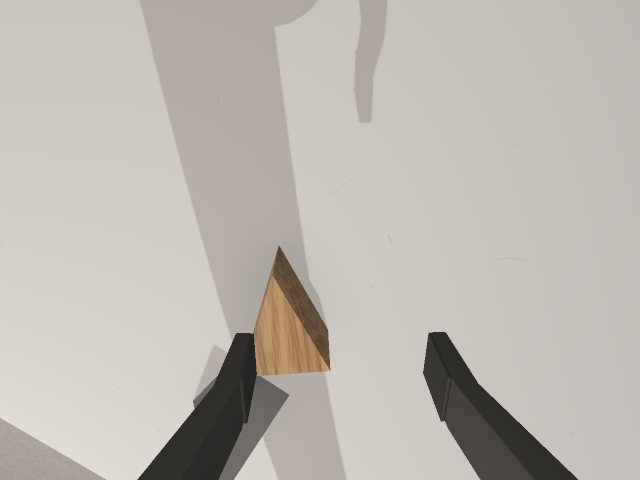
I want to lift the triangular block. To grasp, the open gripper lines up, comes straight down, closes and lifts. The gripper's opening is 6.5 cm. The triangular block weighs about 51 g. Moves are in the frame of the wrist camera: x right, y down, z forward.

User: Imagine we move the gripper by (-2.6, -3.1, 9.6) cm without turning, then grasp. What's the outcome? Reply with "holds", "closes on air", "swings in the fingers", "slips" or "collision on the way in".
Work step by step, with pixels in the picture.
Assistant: Open fingertips: (239, 259) and (342, 259)
Their height above the table: 1.5 cm
Way in: clear.
The fingers overlap it by 2.8 cm from their tips.
Width at the pads: 0.9 cm
Once gripped, the pads press on it about 20° from head-on.
Weight: about 51 g
Center of mass: (284, 323), 4.0 cm horizontally from the middle of where it's gripped
The pads can hold that.
Answer: holds
